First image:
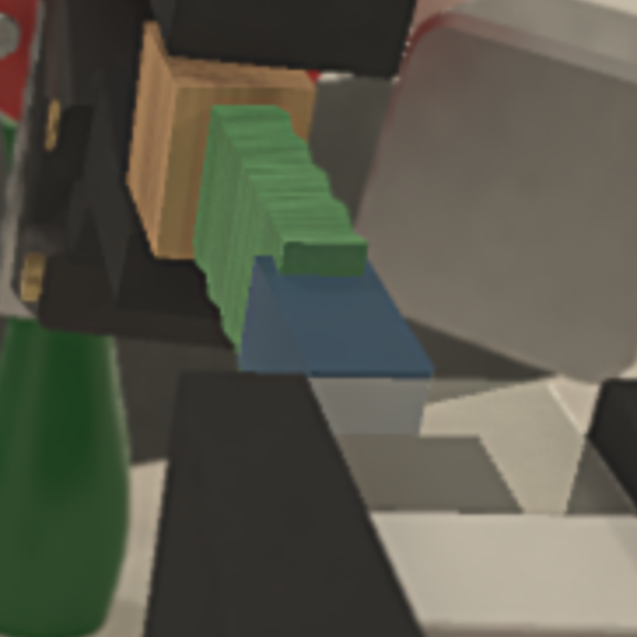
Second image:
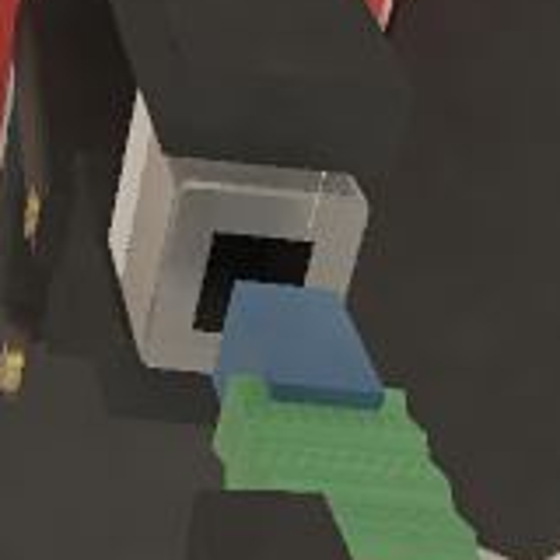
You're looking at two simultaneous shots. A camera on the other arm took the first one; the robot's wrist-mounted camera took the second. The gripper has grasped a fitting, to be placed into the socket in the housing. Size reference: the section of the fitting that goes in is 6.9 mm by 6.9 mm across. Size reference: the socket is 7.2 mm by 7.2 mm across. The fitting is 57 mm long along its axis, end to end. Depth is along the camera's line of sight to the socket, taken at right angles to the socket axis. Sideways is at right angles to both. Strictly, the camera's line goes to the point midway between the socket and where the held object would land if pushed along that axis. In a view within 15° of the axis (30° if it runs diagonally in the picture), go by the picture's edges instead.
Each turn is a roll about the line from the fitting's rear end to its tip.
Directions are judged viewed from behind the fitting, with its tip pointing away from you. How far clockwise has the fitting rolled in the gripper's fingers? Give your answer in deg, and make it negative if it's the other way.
4
